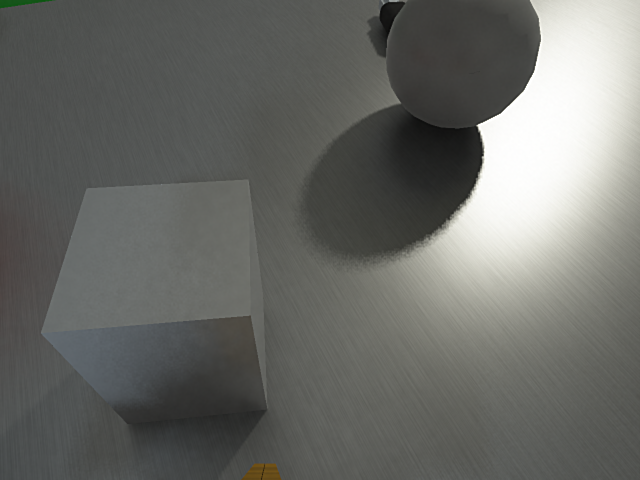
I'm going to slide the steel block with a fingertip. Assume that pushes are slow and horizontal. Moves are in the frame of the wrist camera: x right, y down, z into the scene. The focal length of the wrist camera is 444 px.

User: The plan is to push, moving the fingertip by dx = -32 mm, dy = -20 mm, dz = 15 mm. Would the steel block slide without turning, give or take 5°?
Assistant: No

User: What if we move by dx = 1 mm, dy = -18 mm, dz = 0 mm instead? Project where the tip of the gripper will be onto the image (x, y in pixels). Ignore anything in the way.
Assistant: [268, 403]
